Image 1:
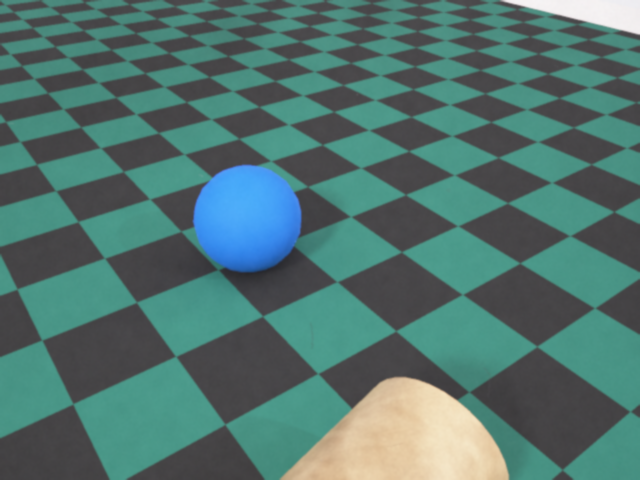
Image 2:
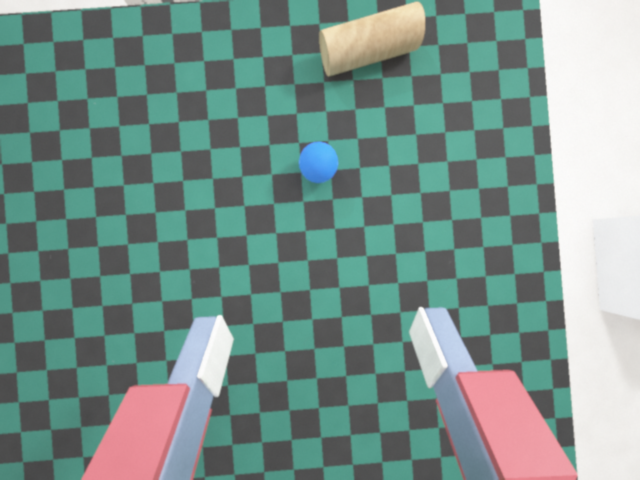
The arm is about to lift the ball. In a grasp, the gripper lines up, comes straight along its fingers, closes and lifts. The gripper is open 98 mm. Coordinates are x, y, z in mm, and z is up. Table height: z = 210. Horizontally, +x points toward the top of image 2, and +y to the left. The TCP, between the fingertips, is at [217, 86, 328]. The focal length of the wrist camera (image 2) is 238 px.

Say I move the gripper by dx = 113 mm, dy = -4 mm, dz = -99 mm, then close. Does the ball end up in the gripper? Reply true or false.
true

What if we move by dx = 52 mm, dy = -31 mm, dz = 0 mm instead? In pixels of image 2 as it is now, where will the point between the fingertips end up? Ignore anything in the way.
[378, 225]
